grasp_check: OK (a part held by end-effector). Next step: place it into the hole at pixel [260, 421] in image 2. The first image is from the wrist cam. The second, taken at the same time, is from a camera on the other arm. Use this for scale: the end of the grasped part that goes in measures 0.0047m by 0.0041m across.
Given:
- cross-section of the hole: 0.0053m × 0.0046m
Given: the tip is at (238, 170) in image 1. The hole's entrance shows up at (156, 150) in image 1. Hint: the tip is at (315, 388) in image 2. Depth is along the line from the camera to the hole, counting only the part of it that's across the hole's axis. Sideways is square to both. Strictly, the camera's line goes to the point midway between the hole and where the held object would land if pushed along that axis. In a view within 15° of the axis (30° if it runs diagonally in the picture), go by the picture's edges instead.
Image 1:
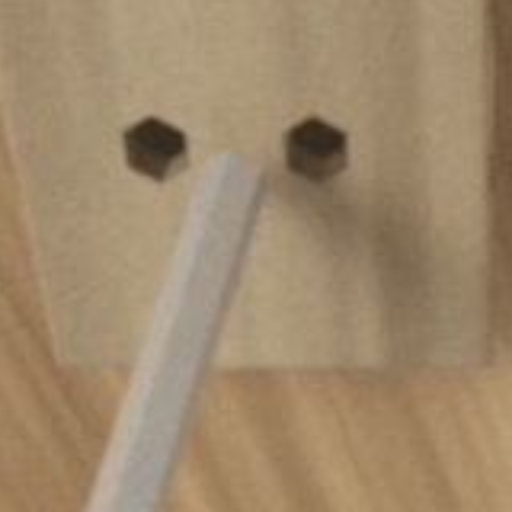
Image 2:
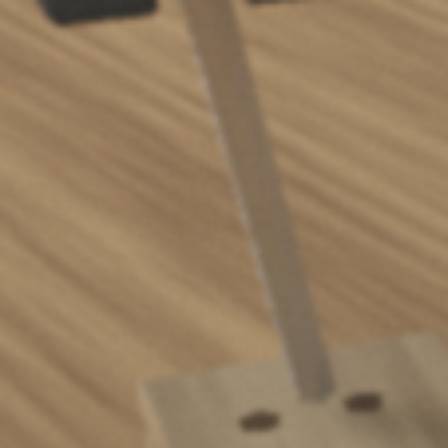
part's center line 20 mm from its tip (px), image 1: (160, 406)
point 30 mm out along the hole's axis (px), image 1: (72, 375)
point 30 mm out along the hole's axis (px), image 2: (226, 152)
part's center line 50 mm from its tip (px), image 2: (216, 40)
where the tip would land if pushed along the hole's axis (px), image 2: (318, 411)
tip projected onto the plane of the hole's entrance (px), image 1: (243, 153)

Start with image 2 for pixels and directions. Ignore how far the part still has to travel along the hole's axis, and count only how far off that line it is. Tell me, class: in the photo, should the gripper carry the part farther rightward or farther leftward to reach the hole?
It should carry it farther leftward.

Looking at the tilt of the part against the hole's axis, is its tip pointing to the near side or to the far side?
far side

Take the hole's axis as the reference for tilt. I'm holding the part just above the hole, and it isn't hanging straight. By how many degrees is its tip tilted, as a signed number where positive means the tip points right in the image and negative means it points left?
6°

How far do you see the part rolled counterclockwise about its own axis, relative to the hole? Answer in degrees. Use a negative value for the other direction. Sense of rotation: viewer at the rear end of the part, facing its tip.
0

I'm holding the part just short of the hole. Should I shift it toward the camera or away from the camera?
I should shift it toward the camera.

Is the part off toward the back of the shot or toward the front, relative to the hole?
Toward the back
